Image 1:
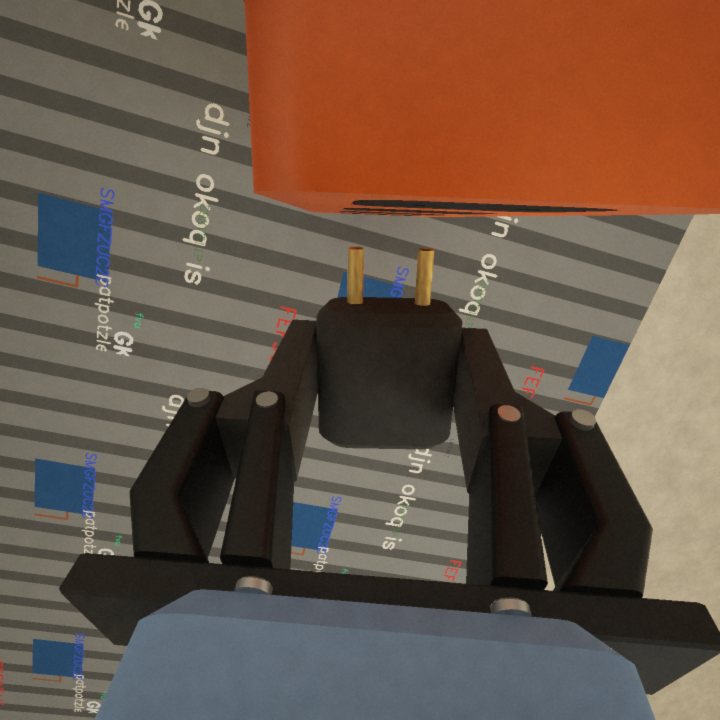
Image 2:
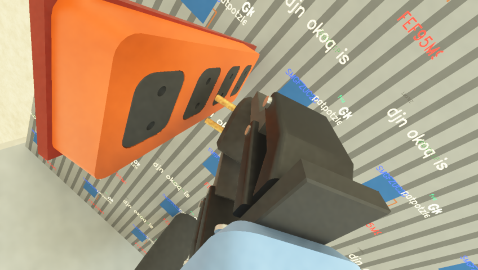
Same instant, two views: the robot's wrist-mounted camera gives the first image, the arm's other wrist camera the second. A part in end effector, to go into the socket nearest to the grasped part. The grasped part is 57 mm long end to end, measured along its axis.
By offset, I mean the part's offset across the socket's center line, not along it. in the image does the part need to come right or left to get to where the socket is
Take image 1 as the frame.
right
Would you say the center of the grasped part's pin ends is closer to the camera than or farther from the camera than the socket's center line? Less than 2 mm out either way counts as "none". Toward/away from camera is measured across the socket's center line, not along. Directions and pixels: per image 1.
none
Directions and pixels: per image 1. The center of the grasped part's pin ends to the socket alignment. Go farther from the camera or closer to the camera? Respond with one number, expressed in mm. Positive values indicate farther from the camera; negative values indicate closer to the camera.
+1
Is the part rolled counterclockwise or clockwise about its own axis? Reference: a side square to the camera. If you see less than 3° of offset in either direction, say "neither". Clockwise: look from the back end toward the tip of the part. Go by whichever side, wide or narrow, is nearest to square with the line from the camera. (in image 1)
Clockwise
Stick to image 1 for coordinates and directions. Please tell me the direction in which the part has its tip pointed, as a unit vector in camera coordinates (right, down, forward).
[0.02, -0.94, -0.35]
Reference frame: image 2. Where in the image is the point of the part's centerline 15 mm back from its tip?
(229, 120)
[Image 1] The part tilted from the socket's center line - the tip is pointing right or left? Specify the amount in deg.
1° left
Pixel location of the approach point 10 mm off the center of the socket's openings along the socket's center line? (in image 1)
(412, 250)
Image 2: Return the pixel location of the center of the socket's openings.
(202, 93)
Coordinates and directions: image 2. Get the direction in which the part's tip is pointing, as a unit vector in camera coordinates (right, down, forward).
[-0.84, -0.54, 0.04]
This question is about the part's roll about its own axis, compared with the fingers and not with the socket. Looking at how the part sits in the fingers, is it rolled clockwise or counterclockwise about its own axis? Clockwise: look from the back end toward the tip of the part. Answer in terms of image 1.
Clockwise
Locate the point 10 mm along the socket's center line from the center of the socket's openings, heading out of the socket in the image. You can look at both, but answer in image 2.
(215, 102)
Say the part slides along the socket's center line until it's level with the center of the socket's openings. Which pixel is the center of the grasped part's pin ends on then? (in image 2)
(199, 101)
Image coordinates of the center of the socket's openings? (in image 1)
(415, 211)
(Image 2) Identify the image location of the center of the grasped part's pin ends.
(210, 108)
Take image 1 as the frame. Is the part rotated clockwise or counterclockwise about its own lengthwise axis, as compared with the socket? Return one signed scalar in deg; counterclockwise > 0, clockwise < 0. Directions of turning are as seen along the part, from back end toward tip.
+4
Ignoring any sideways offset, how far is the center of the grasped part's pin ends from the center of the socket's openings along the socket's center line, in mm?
9 mm
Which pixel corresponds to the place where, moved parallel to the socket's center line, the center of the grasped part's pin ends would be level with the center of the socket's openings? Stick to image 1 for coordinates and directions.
(393, 210)
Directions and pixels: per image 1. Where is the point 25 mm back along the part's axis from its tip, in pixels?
(387, 336)
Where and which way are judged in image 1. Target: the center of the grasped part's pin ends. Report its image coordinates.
(391, 247)
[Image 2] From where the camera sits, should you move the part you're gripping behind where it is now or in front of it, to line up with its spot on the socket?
In front
